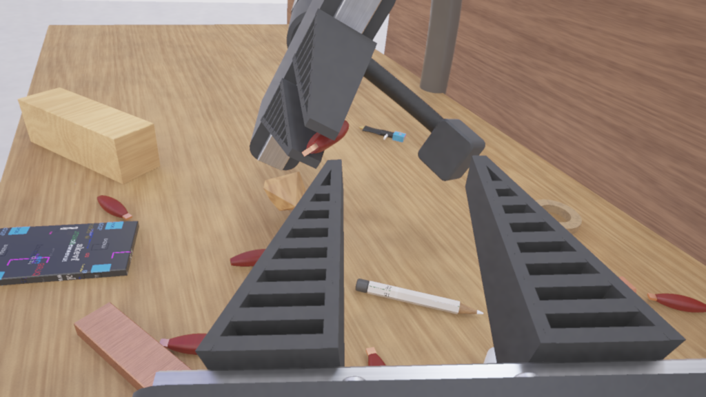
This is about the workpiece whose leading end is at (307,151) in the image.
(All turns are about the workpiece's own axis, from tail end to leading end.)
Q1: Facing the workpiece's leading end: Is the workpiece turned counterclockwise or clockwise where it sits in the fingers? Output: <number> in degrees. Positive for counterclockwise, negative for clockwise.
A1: -22

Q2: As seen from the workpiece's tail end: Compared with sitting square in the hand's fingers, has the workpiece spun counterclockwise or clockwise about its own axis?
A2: counterclockwise

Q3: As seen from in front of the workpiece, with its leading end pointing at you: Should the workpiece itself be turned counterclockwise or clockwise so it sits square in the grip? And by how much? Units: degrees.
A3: counterclockwise, 22°

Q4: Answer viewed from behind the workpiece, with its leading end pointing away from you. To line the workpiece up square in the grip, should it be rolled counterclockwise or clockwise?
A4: clockwise

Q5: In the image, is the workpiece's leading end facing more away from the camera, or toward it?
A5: toward
